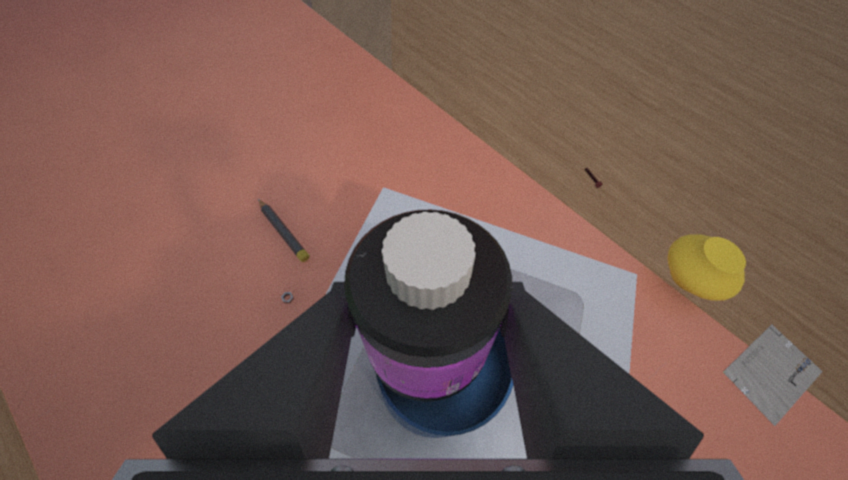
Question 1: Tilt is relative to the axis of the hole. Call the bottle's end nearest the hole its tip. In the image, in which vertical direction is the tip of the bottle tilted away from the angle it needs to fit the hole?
Down

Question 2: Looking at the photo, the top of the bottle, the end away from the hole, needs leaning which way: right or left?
right

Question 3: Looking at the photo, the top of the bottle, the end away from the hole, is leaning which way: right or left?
left

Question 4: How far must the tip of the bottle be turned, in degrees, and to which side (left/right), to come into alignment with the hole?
4 degrees, left

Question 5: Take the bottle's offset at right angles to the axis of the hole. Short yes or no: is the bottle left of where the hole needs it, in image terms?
Yes

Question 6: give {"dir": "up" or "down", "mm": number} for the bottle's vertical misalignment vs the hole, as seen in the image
{"dir": "up", "mm": 4.8}
